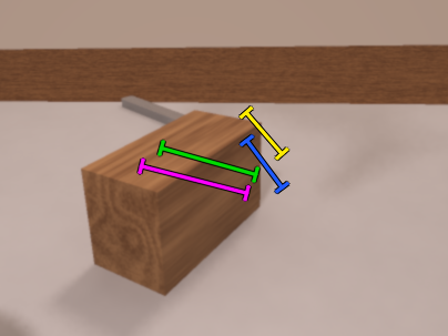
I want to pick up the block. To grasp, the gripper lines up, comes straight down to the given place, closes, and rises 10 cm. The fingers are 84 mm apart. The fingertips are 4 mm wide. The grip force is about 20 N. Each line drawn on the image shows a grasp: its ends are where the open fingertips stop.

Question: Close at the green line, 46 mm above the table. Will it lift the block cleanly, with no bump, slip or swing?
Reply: Yes
